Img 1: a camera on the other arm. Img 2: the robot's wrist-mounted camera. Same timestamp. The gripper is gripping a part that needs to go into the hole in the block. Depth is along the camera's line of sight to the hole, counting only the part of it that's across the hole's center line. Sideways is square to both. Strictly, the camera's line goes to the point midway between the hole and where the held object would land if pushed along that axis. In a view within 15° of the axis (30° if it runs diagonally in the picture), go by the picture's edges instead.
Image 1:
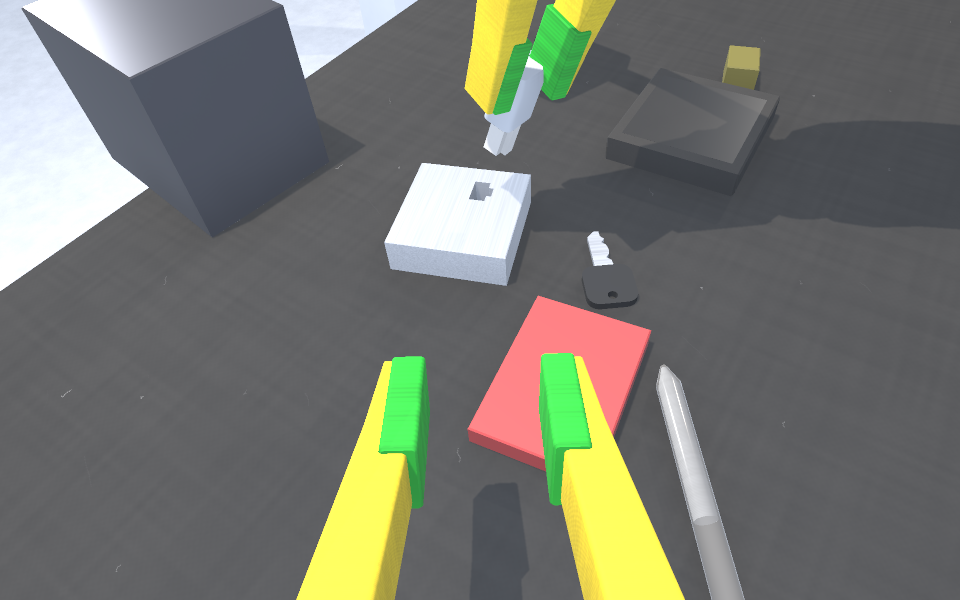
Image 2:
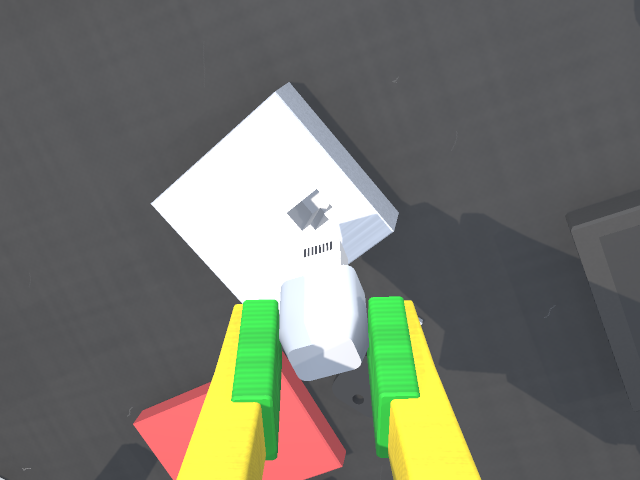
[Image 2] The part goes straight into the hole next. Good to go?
No. Tilt the part's rear end 16° to the left and 7° nearer to the camera, pivoting on its tip. Roll it 23° anticlockwise, as seen from its rear end. Move the part 8.9 mm to the left. Then guide it straight in.
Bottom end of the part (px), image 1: [497, 145]
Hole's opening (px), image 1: [479, 191]
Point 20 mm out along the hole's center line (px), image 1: [476, 153]
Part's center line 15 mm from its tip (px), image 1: [507, 117]
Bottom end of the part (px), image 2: [322, 254]
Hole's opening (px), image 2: [309, 210]
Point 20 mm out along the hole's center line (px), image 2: [293, 235]
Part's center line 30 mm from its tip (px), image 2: [324, 334]
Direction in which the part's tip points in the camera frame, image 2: [-0.01, -0.57, 0.82]
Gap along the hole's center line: 22.3 mm
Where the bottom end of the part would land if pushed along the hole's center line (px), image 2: [336, 224]
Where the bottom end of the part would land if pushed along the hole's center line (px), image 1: [499, 187]
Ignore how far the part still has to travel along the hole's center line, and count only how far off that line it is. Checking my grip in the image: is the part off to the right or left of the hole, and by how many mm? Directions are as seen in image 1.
Right, 8.8 mm
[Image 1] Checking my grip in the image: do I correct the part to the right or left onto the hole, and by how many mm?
Left, 8.8 mm
